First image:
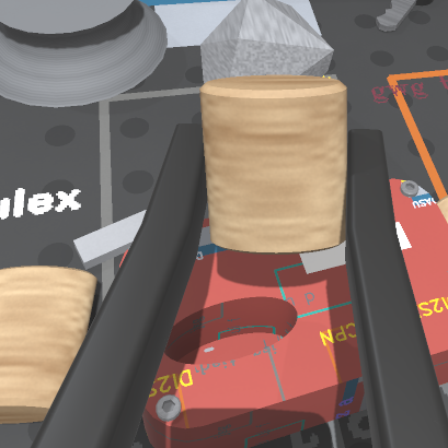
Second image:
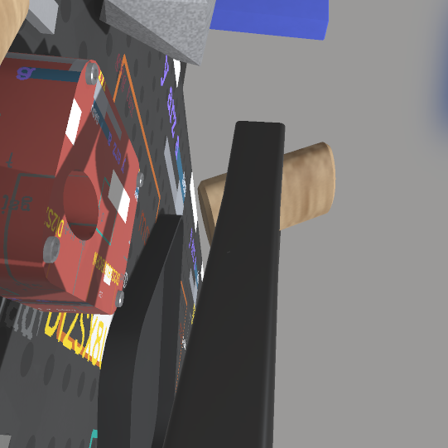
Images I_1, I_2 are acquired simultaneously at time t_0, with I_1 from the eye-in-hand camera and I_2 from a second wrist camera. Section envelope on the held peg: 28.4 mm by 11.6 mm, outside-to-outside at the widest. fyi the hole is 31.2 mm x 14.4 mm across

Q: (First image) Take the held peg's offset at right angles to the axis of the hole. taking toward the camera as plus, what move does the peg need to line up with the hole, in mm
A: +4 mm
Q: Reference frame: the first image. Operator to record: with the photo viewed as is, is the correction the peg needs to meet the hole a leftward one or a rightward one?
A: Leftward
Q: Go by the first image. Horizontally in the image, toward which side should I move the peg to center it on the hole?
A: The left.
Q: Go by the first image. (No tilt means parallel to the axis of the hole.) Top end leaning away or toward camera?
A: away
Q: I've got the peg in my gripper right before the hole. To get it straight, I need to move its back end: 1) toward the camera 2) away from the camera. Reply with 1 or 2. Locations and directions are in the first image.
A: 1
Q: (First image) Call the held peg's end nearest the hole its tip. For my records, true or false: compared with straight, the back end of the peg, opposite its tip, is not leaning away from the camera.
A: False
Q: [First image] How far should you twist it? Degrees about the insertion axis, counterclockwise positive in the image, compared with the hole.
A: +21
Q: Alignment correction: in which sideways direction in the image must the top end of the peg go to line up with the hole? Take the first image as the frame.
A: Right
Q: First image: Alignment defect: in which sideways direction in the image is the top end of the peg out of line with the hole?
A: Left
